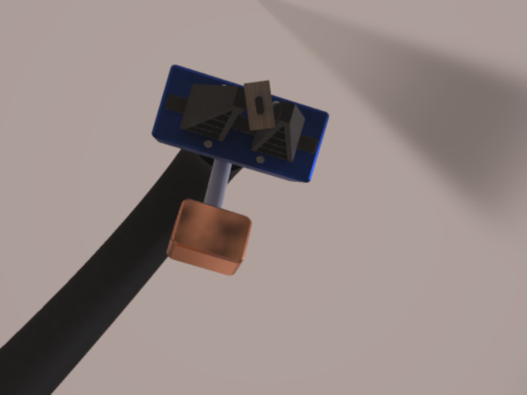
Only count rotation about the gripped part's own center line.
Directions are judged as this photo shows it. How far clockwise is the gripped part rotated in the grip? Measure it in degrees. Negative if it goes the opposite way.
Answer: -25
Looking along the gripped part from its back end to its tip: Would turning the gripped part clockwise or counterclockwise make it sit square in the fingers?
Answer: Counterclockwise
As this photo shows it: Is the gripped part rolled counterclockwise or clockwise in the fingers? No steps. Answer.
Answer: Counterclockwise
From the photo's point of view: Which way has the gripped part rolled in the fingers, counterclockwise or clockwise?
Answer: Counterclockwise
